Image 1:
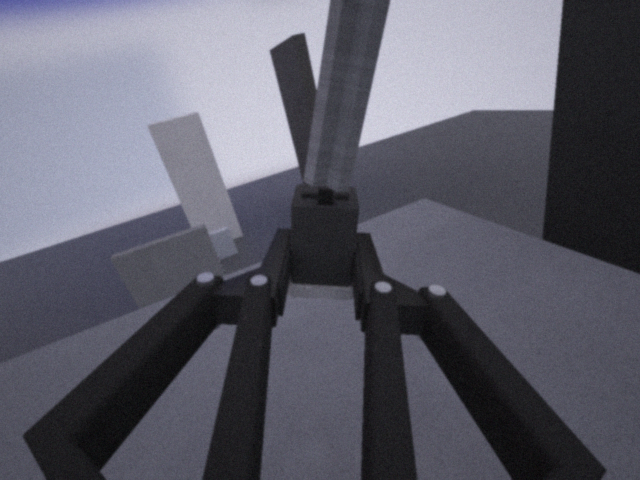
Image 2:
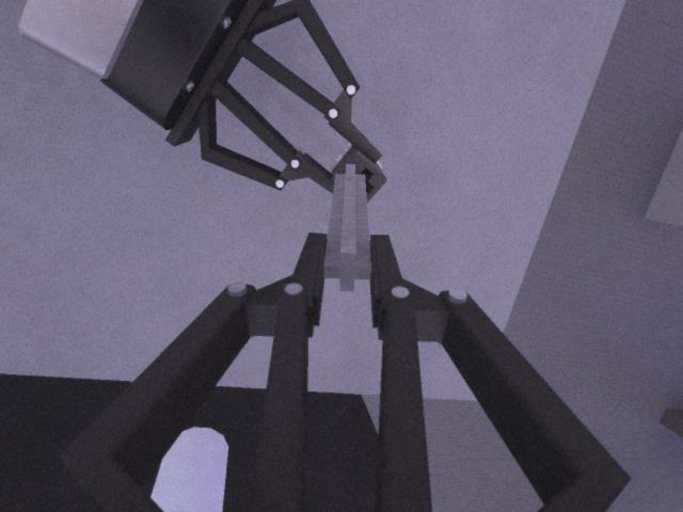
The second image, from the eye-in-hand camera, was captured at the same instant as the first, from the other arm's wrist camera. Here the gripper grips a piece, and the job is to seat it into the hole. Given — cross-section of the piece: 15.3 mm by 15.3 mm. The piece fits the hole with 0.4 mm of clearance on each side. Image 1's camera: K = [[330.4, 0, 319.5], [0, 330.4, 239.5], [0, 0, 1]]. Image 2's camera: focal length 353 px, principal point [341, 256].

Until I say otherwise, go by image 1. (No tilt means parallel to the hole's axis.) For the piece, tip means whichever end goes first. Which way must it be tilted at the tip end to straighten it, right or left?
right
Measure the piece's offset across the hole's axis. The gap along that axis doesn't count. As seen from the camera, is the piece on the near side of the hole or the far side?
near
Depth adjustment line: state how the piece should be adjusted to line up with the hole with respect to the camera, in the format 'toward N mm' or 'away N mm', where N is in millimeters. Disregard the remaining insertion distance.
away 7 mm
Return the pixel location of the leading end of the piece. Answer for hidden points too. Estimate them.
[327, 182]
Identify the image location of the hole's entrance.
[325, 195]
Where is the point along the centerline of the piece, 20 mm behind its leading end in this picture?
[339, 116]
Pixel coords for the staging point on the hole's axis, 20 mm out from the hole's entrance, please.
[328, 136]
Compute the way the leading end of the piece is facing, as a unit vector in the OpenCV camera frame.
[-0.16, 0.87, 0.47]
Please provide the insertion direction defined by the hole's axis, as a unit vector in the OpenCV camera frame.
[-0.04, 0.88, 0.47]
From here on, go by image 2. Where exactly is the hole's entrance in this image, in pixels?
[360, 182]
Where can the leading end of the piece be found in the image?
[350, 178]
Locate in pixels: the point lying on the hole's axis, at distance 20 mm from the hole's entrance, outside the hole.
[363, 193]
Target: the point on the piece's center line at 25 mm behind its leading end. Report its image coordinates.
[349, 197]
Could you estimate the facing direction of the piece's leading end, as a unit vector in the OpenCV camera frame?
[0.03, -0.55, 0.84]
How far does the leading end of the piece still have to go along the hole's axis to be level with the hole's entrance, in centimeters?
0.7 cm
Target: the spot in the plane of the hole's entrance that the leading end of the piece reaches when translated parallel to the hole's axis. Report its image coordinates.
[349, 174]
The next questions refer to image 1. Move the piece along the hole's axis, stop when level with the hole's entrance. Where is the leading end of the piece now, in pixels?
[326, 203]
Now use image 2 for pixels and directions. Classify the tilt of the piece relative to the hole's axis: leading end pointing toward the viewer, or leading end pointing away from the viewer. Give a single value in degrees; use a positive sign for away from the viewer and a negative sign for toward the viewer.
-4
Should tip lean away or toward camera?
away
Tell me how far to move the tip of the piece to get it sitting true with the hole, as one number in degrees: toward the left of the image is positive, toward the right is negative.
6°
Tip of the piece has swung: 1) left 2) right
2
